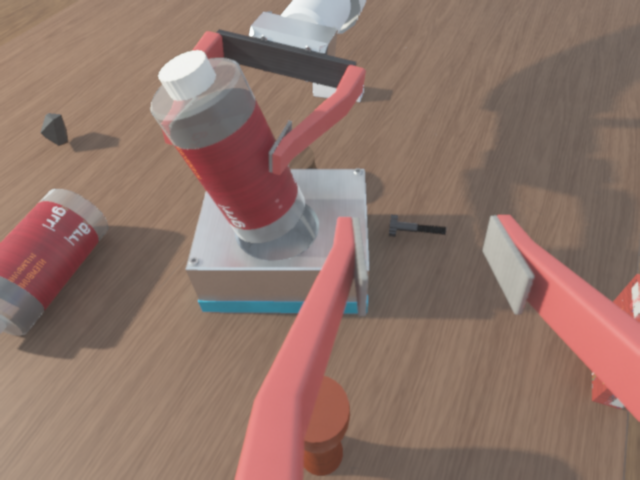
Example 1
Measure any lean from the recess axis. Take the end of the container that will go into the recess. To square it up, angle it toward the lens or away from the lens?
Away from the lens
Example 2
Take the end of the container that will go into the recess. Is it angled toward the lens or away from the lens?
Toward the lens
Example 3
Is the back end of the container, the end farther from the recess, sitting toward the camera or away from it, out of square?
Away from it
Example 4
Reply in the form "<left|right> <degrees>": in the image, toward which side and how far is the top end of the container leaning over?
left 15
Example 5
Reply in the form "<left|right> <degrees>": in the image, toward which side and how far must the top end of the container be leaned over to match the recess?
right 15
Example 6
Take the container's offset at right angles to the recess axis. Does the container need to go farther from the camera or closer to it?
Closer to the camera, by 2.5 mm.
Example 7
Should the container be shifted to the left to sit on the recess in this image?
No
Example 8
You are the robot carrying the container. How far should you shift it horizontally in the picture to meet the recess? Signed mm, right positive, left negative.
+3.4 mm
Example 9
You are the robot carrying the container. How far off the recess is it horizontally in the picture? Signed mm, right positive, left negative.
-3.4 mm
